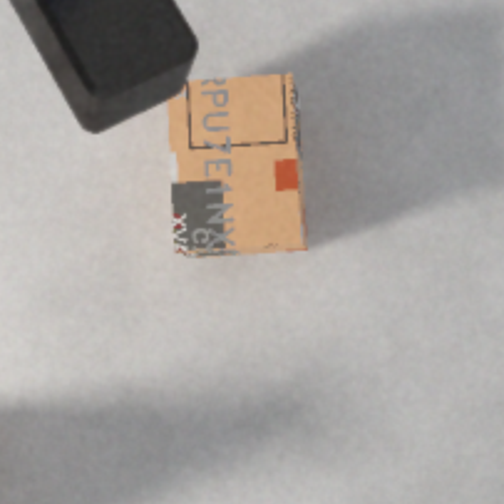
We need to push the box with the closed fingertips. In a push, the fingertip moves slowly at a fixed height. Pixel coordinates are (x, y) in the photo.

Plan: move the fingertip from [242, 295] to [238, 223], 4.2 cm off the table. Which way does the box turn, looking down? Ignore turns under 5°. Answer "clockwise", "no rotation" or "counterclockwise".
no rotation
